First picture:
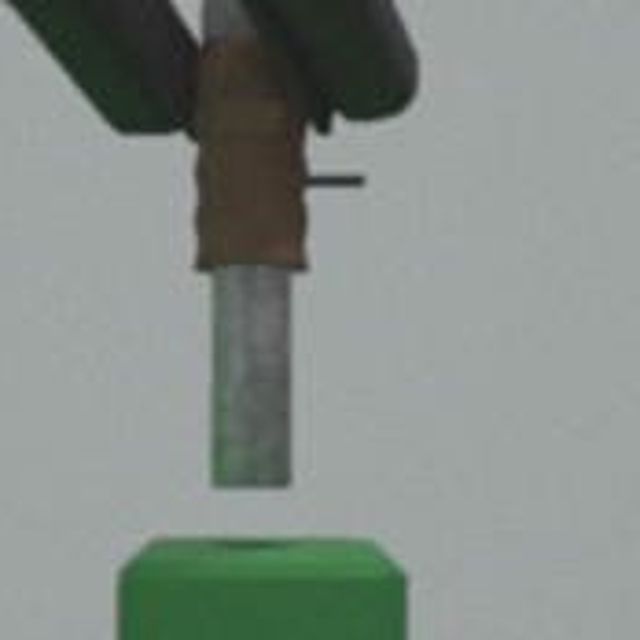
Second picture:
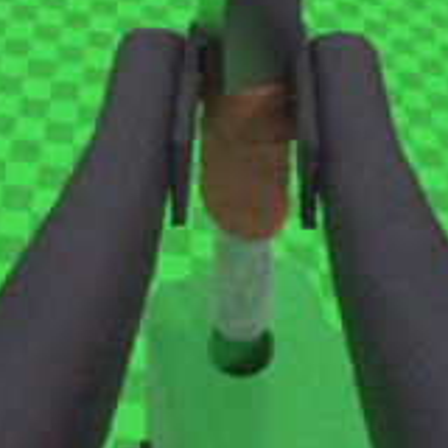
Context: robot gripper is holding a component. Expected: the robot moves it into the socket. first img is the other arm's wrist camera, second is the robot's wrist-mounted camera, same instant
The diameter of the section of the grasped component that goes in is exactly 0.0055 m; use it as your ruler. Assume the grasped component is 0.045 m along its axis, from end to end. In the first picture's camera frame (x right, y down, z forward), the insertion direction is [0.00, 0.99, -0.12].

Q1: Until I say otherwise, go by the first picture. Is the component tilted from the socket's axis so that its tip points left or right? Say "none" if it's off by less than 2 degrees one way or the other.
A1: none
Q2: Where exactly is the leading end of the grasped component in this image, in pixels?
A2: (251, 487)
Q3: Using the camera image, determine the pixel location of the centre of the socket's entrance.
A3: (251, 544)
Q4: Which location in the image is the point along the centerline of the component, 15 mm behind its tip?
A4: (251, 264)
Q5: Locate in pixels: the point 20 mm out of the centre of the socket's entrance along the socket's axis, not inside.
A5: (251, 245)
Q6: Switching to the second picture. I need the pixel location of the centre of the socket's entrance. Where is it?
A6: (240, 345)
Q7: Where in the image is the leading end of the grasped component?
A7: (241, 315)
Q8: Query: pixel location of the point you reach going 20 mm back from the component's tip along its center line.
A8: (244, 143)
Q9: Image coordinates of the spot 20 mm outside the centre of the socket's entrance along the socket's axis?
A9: (244, 177)
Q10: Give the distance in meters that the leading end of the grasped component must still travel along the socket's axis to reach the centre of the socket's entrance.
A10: 0.0037 m
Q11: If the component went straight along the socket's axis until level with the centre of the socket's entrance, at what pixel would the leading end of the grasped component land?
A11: (240, 345)
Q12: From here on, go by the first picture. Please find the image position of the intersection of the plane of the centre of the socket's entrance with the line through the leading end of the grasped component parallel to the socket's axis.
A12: (251, 544)
